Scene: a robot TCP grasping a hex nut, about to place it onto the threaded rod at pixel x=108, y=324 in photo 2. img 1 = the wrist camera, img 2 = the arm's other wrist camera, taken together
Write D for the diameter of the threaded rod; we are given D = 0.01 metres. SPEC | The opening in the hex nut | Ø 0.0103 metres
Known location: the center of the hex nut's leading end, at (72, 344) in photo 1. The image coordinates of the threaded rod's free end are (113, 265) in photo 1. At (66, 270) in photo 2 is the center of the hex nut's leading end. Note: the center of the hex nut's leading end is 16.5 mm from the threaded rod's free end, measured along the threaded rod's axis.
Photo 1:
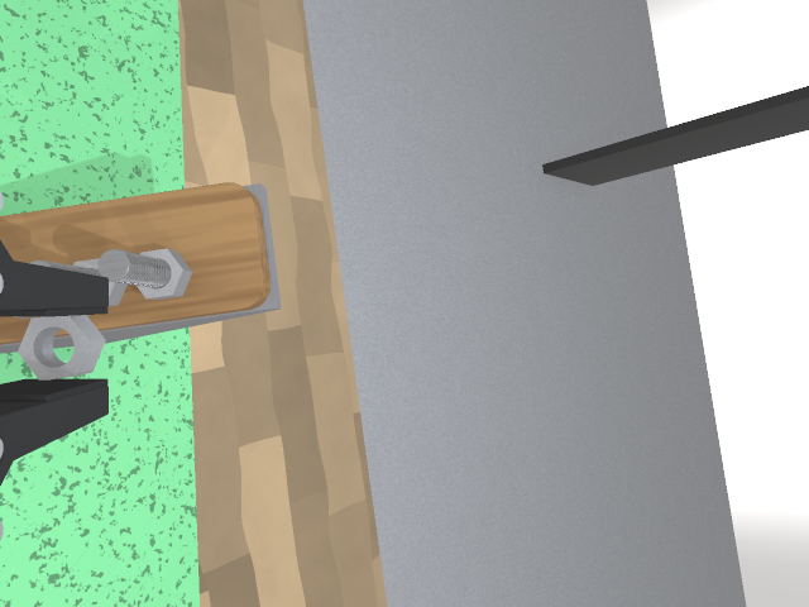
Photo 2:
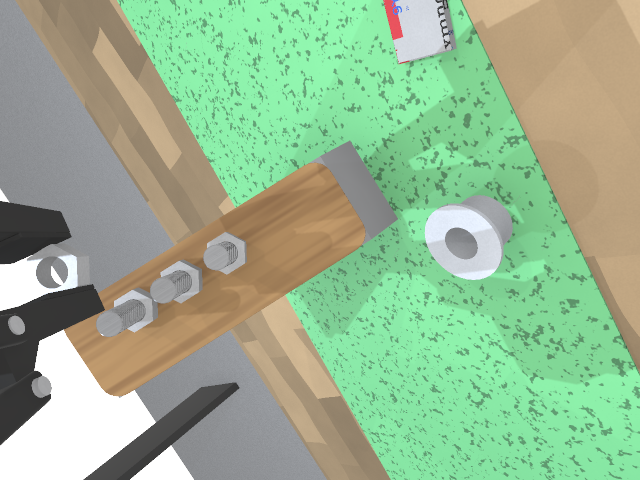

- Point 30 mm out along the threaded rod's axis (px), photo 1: (48, 252)
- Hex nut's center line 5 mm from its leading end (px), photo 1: (61, 346)
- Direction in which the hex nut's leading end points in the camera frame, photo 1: [0.00, 0.00, 1.00]
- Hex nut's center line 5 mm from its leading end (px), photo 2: (58, 271)
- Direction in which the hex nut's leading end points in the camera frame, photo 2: [0.00, 0.00, 1.00]
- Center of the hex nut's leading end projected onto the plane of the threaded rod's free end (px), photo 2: (86, 266)
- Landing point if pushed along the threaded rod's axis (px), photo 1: (105, 343)
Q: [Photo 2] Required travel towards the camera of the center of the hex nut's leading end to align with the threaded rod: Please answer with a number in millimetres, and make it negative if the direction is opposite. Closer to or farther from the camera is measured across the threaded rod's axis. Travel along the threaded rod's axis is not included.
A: 0.0
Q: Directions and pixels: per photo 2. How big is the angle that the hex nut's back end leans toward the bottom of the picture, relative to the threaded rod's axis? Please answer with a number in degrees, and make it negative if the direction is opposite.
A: -2
